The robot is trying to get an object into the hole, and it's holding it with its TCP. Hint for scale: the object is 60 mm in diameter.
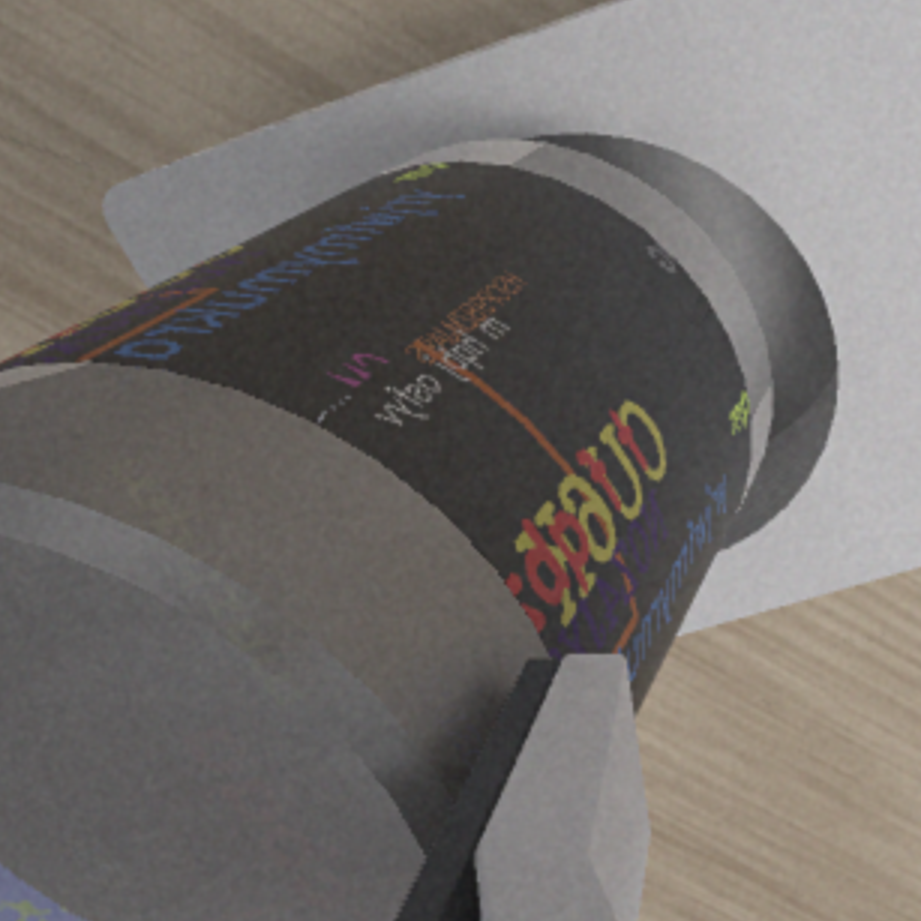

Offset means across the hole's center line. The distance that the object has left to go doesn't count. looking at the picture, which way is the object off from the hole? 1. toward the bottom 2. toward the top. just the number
2

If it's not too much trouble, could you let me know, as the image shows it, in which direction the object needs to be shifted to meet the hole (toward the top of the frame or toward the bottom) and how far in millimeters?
Toward the bottom of the frame, 3 mm

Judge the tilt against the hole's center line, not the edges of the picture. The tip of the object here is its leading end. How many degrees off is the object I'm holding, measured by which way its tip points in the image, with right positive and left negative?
6°

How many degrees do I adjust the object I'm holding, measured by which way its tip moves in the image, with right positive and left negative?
-6°

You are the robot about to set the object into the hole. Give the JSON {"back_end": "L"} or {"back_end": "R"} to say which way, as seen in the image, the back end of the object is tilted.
{"back_end": "L"}

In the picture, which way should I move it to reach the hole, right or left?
right

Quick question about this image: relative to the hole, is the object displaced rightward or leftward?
It's displaced leftward.

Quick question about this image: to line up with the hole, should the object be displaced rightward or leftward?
It should be displaced rightward.
